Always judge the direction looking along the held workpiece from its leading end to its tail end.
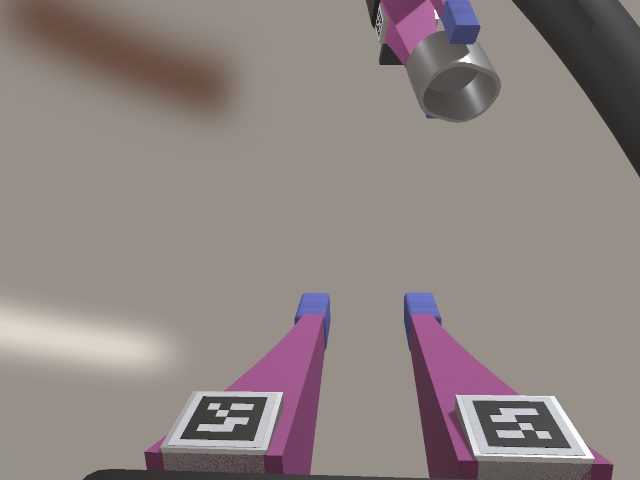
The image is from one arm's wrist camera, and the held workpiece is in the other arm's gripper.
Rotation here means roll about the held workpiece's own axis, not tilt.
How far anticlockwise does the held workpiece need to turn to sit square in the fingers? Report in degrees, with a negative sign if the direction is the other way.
21
